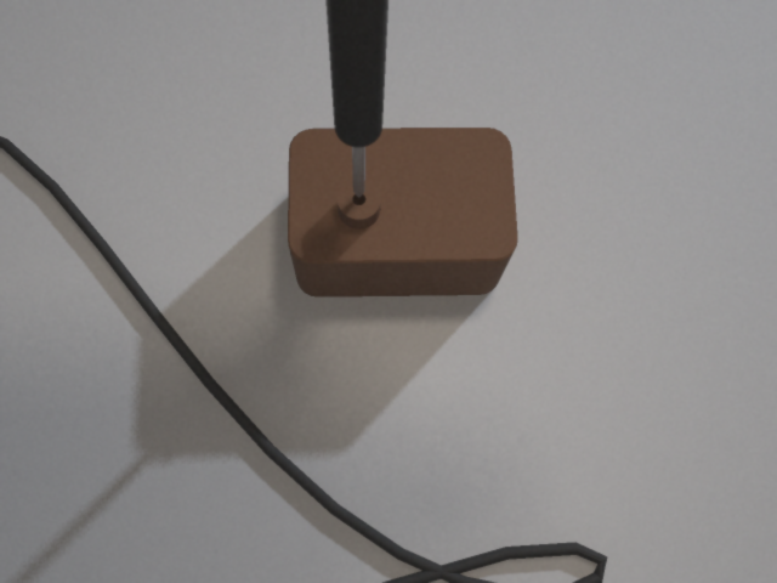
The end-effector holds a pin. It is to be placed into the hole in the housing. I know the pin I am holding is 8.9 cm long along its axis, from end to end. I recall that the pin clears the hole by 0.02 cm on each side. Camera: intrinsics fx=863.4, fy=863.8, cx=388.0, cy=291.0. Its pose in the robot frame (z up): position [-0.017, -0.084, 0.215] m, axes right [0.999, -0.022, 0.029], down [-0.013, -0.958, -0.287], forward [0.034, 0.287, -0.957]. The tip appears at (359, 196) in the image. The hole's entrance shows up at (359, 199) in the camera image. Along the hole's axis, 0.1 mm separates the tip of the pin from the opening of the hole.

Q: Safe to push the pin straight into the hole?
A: Yes. It's lined up and straight, so slide it straight in.
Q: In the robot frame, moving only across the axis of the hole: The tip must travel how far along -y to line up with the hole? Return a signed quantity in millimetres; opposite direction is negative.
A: 0.5
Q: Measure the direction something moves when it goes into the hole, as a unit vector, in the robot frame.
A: [0.00, 0.00, -1.00]
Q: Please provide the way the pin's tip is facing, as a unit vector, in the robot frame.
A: [0.00, 0.00, -1.00]
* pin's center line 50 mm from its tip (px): (358, 81)
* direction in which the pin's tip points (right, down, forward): [-0.03, 0.29, 0.96]
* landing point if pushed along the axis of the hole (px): (359, 197)
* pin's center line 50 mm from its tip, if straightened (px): (358, 81)
